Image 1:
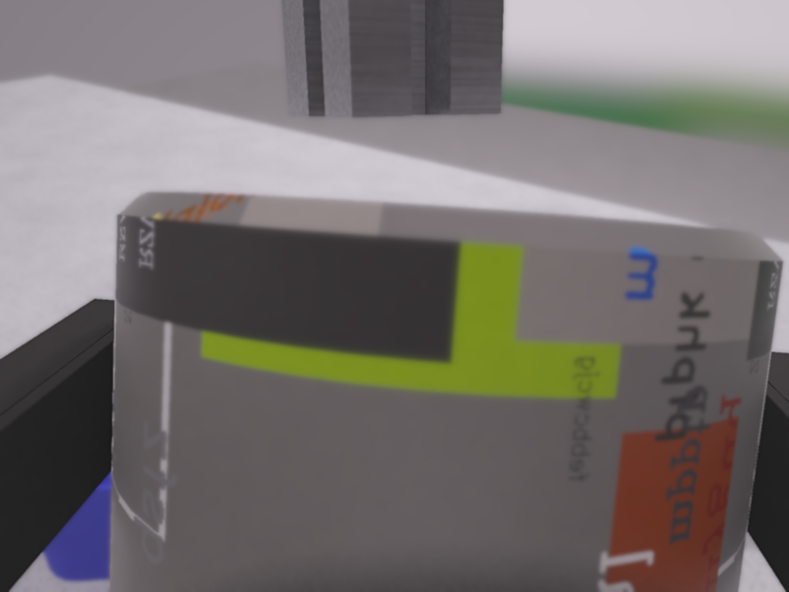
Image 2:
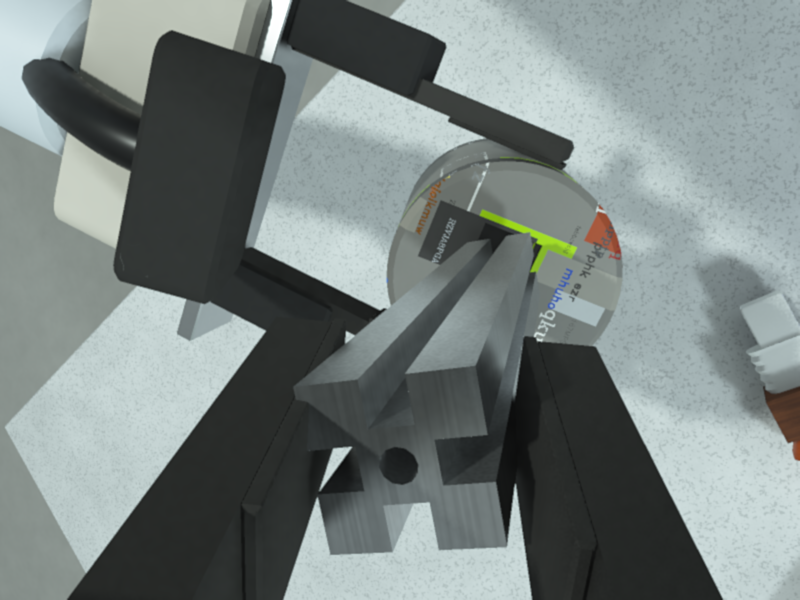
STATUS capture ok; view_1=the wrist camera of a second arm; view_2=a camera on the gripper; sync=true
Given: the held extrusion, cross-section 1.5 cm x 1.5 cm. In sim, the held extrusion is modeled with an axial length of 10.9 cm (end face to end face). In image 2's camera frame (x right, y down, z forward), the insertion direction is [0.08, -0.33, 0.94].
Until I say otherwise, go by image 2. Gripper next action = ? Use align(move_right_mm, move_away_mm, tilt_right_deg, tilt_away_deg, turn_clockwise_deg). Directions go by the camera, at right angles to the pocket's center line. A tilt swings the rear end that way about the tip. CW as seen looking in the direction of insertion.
align(-0.1, 1.0, 6, 10, 33)
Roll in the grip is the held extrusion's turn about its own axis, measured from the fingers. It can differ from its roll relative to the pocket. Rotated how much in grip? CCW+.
+15.4°
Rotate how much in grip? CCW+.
-15.4°
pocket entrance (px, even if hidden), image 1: [392, 212]
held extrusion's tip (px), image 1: [389, 115]
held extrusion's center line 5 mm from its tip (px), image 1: [388, 59]
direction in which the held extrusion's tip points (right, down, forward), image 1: [0.02, 0.96, 0.29]
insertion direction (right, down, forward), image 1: [-0.07, 0.99, 0.11]
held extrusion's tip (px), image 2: [503, 268]
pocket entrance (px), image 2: [501, 261]
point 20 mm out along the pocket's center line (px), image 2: [507, 286]
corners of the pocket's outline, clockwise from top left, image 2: [485, 222], [542, 245], [516, 299], [461, 277]
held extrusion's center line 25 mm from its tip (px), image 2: [493, 286]
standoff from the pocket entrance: 9.1 mm
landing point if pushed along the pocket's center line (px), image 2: [501, 258]
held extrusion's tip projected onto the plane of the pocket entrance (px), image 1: [383, 211]
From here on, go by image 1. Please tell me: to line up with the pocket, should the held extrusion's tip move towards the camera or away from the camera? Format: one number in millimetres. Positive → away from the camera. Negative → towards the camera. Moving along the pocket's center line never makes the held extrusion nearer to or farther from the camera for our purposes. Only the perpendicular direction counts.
0.4
